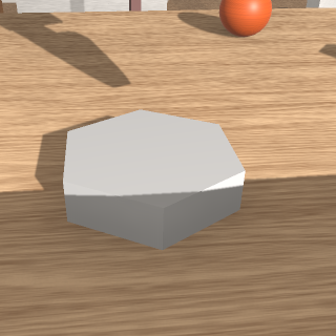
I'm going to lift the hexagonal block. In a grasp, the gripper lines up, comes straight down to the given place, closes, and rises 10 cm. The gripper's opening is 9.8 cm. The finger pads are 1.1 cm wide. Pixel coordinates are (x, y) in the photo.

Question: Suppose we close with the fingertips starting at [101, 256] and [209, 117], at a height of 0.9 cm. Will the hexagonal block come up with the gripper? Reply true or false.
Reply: true
